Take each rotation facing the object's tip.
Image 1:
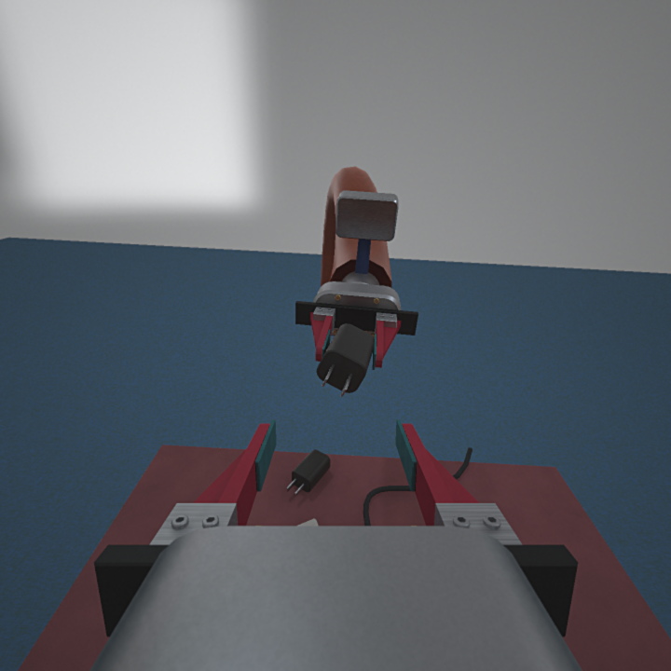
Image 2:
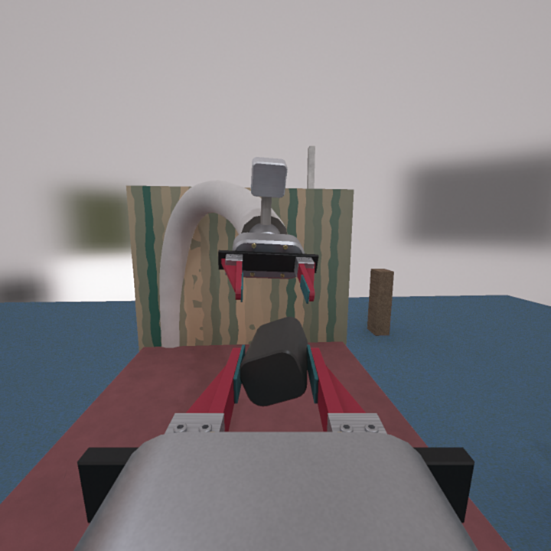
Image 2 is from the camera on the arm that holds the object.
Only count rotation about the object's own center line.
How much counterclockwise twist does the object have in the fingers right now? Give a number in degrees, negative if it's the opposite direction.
-21
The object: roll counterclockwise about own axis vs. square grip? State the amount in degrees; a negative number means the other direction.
-21
